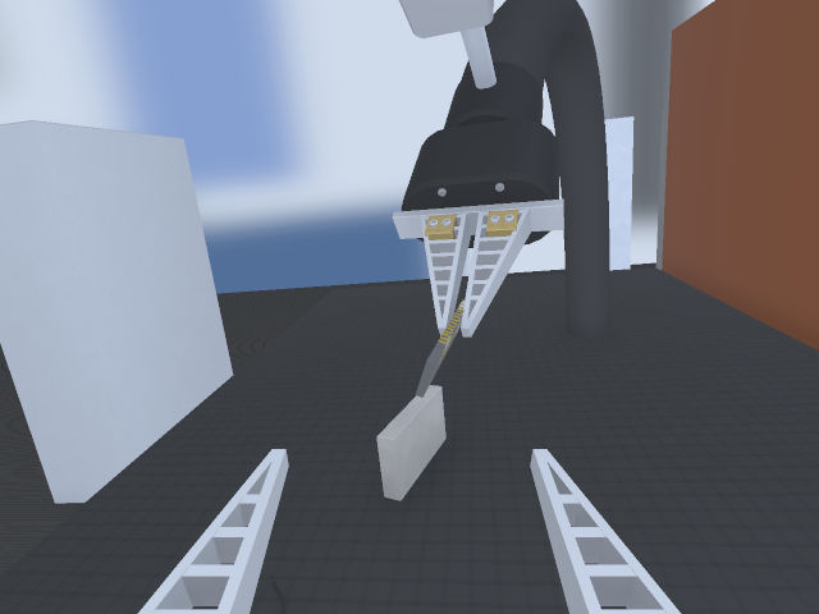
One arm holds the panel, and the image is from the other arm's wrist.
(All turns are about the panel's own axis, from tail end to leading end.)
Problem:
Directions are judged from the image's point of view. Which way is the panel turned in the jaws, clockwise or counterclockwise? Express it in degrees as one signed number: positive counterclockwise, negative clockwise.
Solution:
-23
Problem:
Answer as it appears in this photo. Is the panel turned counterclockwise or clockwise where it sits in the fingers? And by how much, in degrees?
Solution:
23 degrees clockwise
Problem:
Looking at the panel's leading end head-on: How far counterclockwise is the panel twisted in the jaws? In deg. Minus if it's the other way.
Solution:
-23
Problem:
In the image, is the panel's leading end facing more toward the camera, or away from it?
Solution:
toward
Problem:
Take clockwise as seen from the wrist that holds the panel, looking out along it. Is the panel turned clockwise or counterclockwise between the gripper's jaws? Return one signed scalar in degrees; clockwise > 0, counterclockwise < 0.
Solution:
-23
